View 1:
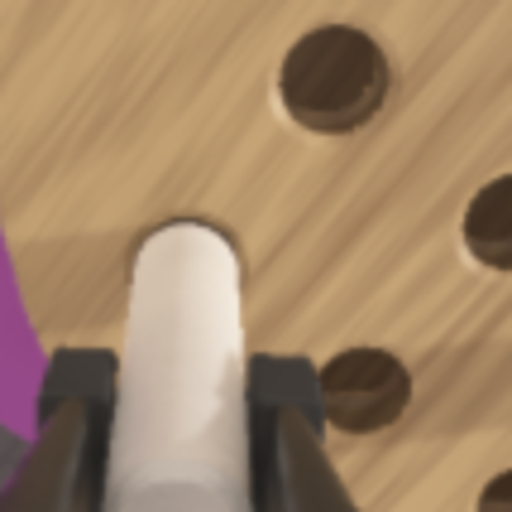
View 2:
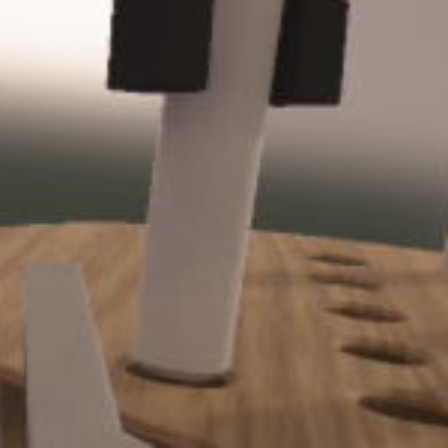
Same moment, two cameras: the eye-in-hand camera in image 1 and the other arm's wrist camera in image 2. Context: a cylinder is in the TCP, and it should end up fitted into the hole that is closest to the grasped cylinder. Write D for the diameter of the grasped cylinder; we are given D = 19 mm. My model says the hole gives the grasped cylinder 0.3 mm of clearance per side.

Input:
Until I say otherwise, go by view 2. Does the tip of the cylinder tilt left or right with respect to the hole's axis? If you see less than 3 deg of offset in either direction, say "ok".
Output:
ok
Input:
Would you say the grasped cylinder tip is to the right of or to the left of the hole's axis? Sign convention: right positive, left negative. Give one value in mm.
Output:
0.0
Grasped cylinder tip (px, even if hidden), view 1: [185, 269]
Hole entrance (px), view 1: [186, 268]
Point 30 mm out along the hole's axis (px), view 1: [183, 336]
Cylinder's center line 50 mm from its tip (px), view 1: [181, 392]
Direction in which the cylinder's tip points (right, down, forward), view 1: [0.03, -0.42, 0.91]
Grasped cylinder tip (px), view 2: [177, 368]
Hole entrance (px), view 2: [177, 369]
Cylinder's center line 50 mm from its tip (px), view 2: [214, 106]
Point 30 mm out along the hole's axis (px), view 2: [199, 214]
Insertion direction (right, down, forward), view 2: [-0.11, 0.98, 0.18]
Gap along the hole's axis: 0.2 mm
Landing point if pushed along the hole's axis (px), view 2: [177, 369]
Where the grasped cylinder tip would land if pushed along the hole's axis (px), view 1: [185, 269]
